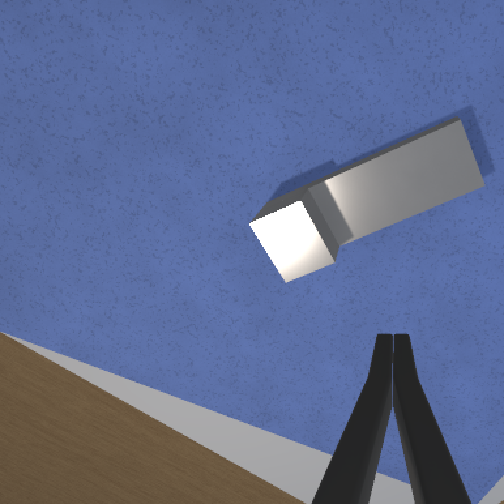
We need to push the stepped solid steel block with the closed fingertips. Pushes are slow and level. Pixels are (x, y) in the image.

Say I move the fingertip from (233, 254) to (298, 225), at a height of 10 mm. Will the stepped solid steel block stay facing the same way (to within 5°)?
Yes
